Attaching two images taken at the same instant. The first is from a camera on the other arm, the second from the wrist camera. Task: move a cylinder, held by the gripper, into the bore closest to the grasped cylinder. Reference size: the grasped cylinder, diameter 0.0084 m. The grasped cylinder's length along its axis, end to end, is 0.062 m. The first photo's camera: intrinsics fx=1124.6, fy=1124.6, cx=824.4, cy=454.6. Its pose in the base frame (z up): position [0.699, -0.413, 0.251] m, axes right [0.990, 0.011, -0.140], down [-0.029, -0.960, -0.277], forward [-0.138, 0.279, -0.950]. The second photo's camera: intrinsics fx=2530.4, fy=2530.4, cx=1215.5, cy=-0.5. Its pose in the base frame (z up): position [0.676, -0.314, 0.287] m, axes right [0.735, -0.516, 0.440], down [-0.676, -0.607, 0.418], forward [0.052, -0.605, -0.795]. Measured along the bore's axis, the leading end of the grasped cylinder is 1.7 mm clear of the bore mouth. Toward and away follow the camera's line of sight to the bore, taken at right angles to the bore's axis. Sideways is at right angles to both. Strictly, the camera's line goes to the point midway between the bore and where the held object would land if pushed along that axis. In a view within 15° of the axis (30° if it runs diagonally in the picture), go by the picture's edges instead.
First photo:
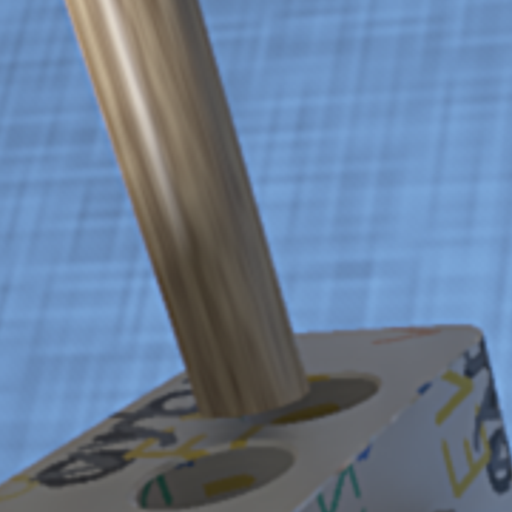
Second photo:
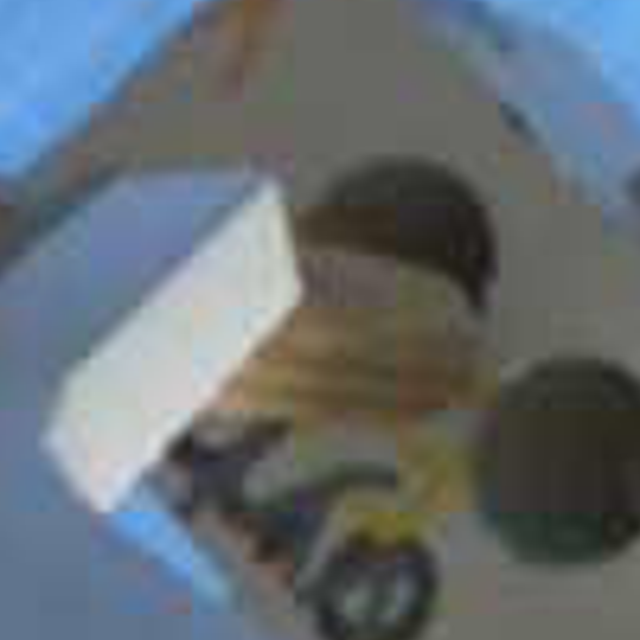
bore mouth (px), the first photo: [311, 397]
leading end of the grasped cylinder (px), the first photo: [255, 400]
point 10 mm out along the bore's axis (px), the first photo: [276, 285]
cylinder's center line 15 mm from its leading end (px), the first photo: [199, 216]
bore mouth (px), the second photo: [392, 261]
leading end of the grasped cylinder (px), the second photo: [402, 346]
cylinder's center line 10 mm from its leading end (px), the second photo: [306, 332]
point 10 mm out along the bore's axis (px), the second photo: [309, 247]
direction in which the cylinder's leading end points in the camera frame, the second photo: [0.15, 0.20, 0.97]
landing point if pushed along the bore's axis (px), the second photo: [415, 347]
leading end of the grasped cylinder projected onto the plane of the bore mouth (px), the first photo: [261, 418]

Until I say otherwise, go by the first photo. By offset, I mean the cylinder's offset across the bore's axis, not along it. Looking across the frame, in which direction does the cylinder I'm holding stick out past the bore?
To the left.

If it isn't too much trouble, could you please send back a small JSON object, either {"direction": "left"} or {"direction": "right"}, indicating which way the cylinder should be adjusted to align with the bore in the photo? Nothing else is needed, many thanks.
{"direction": "right"}

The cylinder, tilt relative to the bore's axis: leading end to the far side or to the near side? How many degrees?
4 deg to the near side

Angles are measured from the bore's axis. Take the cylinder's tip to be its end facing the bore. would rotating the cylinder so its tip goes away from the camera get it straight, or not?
yes

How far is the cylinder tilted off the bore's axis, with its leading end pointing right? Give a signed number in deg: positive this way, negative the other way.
-1

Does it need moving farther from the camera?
Yes.

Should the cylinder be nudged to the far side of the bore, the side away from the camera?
Yes

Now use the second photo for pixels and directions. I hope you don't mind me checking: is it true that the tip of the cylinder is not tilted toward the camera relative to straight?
No
